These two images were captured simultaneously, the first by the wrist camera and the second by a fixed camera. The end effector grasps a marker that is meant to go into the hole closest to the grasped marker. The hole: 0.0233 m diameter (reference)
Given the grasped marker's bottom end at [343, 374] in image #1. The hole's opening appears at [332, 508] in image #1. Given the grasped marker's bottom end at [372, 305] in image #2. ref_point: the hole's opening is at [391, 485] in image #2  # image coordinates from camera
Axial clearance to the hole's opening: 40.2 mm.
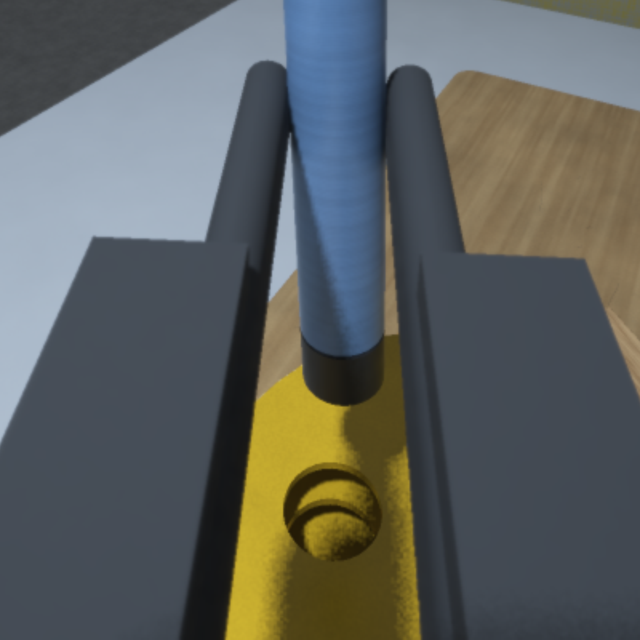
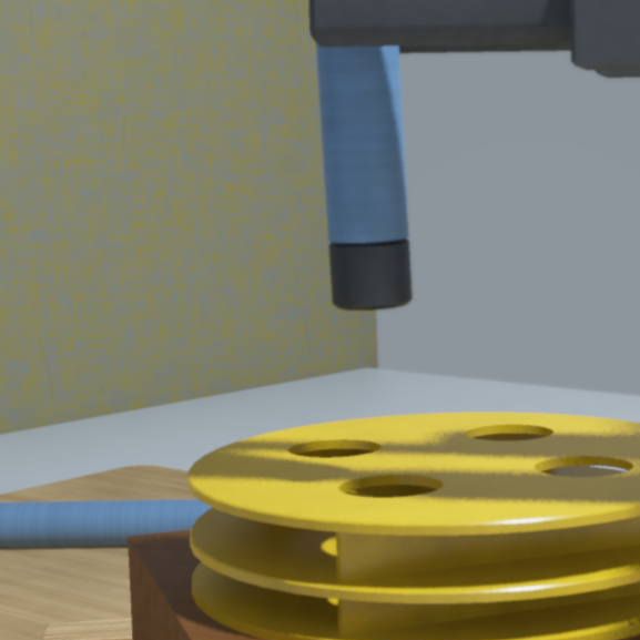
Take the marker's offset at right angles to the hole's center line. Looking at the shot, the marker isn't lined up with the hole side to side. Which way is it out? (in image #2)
Left

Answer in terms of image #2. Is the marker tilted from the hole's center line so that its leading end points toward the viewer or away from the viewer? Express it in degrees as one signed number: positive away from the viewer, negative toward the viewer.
2

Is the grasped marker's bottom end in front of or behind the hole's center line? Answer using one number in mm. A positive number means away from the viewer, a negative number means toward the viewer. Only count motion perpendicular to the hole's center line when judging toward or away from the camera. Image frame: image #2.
2.4

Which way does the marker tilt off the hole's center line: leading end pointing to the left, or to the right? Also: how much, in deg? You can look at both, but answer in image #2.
right, 2 deg

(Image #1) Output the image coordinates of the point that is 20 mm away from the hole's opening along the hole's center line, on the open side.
[334, 451]

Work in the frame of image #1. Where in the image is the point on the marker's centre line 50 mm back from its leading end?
[339, 182]

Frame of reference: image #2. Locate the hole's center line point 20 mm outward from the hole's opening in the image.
[388, 397]

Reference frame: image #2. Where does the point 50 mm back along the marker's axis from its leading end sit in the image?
[359, 75]

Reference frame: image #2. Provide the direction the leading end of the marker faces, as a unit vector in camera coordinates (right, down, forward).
[0.04, 0.99, 0.16]

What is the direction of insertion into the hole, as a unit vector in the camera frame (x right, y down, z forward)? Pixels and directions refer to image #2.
[0.01, 0.99, 0.12]

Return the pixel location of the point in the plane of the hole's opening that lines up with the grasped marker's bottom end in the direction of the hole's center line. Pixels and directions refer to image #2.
[377, 484]

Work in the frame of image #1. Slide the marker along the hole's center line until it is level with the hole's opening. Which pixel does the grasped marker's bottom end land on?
[339, 494]

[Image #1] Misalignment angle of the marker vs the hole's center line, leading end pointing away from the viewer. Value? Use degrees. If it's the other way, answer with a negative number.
-1
